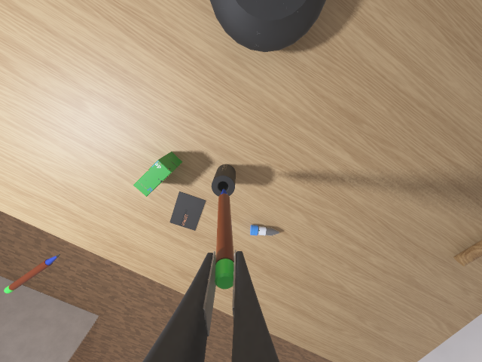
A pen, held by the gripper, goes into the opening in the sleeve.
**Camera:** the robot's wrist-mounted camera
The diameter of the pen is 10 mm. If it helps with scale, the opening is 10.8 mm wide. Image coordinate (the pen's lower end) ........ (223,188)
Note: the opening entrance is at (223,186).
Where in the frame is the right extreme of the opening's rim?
(228,187)

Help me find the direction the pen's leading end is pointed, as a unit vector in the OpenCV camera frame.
[-0.08, -0.36, 0.93]

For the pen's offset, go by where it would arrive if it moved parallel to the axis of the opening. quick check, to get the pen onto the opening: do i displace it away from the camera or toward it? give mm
away from the camera, 2.9 mm

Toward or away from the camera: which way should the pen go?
Away from the camera

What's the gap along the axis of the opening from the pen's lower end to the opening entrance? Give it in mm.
Unclear from this far: about 6 to 29 mm. A closer look would settle it.

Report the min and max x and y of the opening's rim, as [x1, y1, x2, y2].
[217, 181, 228, 191]

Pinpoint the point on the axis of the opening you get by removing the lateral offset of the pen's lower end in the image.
(222,190)

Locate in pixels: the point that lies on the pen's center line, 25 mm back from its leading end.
(224,199)

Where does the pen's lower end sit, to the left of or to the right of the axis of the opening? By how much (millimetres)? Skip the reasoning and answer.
1.1 mm right

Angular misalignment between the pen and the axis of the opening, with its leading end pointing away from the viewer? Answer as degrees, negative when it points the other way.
-1.0

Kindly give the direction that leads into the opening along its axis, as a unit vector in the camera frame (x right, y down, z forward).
[0.00, -0.33, 0.95]

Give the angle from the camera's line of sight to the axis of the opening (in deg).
21.1

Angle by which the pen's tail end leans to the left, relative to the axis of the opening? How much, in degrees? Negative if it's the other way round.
-4.8

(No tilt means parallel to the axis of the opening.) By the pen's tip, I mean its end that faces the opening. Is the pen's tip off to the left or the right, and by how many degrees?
The left, 4.8°

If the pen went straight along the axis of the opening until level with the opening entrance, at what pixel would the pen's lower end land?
(224,184)
